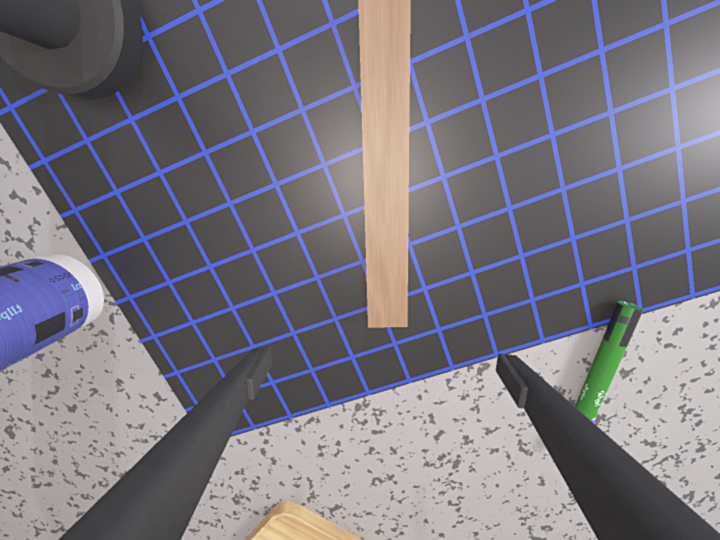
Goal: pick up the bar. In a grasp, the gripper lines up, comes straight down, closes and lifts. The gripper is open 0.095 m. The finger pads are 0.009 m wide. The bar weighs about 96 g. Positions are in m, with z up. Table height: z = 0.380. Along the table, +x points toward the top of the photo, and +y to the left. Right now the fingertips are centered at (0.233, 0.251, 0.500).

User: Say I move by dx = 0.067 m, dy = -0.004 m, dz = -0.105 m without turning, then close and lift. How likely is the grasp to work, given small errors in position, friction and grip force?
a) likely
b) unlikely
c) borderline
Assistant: a

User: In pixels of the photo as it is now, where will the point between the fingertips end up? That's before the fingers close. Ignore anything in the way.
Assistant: (385, 184)
